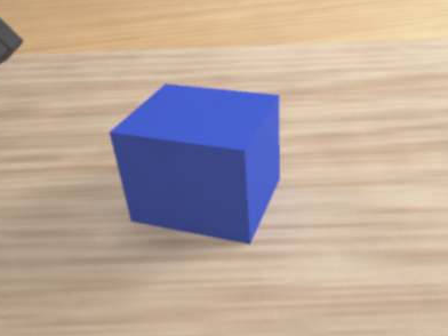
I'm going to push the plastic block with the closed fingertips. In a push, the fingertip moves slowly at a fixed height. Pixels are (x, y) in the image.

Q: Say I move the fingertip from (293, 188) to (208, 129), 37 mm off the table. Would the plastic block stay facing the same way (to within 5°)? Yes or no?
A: No
